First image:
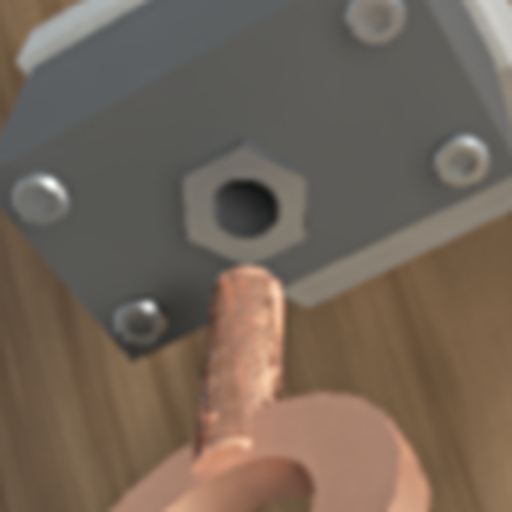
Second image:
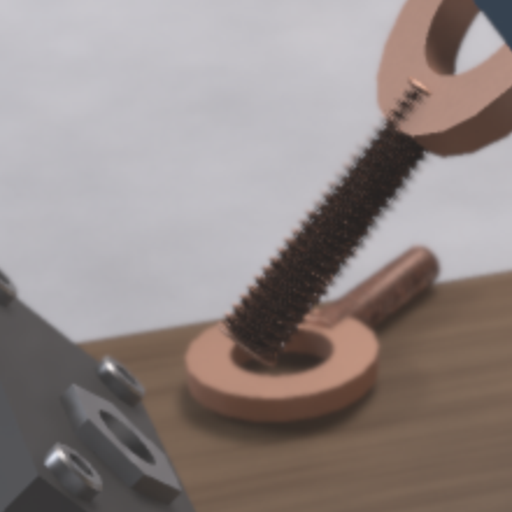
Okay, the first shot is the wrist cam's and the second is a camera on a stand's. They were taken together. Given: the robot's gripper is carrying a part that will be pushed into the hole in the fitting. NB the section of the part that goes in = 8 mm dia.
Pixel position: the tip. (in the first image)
(247, 297)
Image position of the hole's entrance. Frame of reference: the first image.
(245, 209)
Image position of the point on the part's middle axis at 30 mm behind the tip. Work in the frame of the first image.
(237, 453)
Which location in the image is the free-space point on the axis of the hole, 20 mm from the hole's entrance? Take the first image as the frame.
(232, 303)
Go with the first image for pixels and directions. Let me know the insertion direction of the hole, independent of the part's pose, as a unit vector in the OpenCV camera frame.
[-0.01, -0.58, 0.82]
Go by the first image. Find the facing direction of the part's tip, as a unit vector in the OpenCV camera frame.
[-0.05, -0.48, 0.87]
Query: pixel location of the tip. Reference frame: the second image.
(244, 346)
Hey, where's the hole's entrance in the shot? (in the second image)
(127, 437)
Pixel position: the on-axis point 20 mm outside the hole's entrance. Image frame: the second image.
(257, 303)
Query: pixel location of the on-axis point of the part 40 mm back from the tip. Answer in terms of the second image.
(472, 52)
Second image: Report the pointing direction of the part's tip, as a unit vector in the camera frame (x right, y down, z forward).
[-0.61, 0.79, -0.05]
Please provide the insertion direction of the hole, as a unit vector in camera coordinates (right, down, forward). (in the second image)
[-0.70, 0.72, -0.01]
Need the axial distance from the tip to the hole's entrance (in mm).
16 mm
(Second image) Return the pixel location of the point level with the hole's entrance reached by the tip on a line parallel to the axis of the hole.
(143, 450)
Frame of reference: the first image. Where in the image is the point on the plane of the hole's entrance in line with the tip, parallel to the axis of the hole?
(255, 224)
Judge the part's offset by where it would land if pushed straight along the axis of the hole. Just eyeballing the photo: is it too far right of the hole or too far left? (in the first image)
It's too far right.
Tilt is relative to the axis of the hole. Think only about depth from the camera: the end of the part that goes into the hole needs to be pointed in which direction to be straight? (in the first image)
Toward the camera
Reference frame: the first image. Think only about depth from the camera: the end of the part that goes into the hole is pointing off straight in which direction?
Away from the camera
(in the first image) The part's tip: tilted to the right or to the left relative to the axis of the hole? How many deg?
Left, 1°
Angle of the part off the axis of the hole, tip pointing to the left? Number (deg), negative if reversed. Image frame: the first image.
+1
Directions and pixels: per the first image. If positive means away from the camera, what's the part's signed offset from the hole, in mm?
+2 mm
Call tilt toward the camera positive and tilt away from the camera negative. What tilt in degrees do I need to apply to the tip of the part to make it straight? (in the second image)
-2°
